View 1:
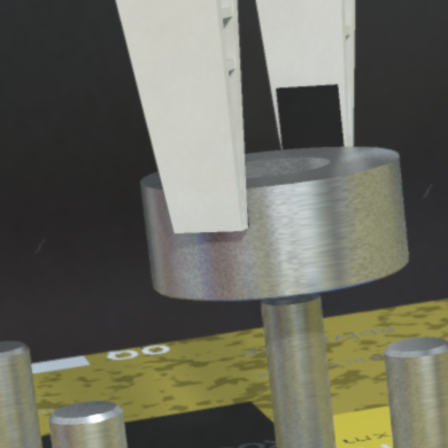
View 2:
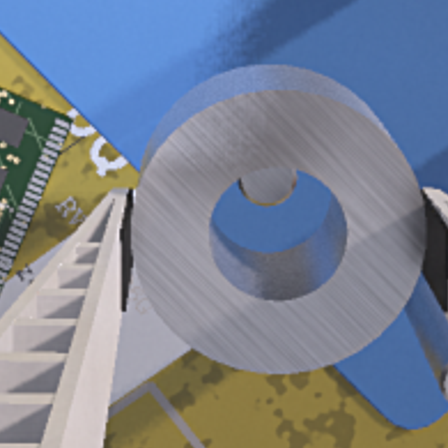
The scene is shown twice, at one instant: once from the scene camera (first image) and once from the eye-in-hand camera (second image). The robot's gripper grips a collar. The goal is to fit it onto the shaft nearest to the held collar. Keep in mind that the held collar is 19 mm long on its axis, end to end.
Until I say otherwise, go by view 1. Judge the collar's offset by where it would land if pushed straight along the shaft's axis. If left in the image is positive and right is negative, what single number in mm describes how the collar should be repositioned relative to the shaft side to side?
-1.2 mm
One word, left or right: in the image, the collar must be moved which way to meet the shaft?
right
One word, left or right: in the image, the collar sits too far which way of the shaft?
left
